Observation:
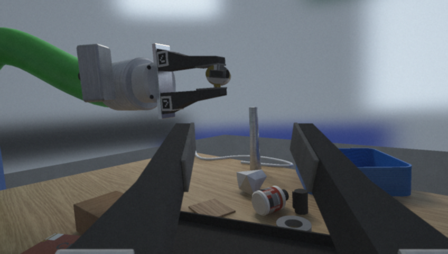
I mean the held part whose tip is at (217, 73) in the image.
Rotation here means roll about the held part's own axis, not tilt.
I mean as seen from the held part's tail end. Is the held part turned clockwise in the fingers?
No

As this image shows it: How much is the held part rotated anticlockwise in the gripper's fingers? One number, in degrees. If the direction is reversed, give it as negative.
-7

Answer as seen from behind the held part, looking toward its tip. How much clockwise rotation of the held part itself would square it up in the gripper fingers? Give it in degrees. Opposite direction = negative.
7

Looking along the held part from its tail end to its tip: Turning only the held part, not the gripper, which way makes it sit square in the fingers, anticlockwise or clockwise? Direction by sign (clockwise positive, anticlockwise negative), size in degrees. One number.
7
